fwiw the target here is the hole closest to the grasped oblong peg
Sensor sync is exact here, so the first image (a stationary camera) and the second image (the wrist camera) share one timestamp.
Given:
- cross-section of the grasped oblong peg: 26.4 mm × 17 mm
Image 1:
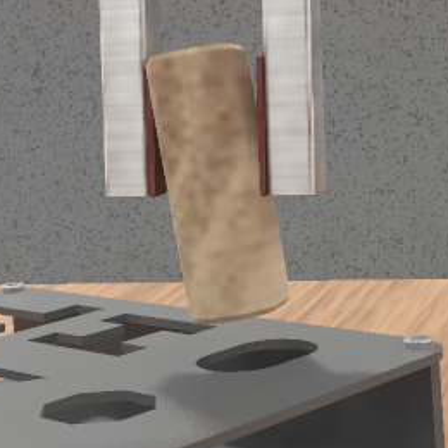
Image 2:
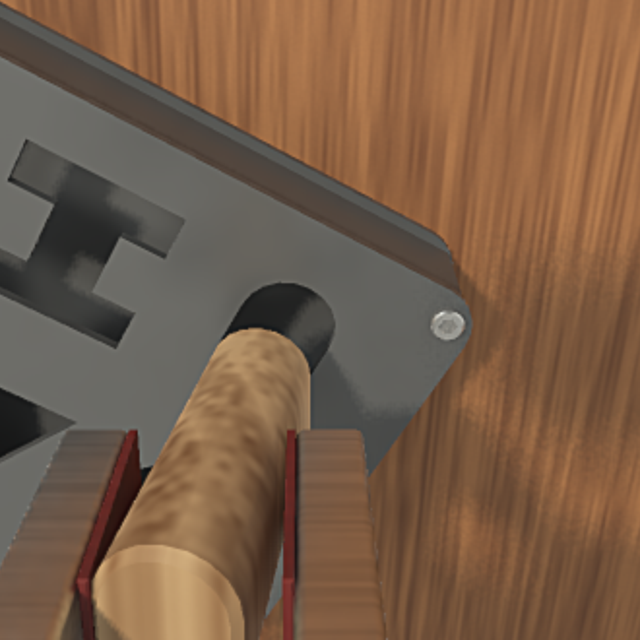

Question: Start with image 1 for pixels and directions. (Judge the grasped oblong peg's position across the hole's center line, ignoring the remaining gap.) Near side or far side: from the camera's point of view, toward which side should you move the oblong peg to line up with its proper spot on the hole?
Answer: Far side
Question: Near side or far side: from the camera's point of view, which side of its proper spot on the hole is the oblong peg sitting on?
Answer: Near side
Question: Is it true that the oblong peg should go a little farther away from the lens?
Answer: Yes
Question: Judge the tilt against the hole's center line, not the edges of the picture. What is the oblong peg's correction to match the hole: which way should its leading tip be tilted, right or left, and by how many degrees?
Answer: Left, 6 degrees
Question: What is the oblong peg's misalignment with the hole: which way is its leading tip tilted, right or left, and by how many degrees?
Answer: Right, 6 degrees
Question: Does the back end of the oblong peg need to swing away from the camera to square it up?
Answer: No
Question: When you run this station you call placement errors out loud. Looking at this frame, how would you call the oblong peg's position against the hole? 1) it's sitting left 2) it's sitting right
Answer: 1
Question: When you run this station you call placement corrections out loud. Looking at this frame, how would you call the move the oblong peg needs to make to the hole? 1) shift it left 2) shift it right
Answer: 2
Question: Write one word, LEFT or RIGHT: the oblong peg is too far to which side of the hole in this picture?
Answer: LEFT
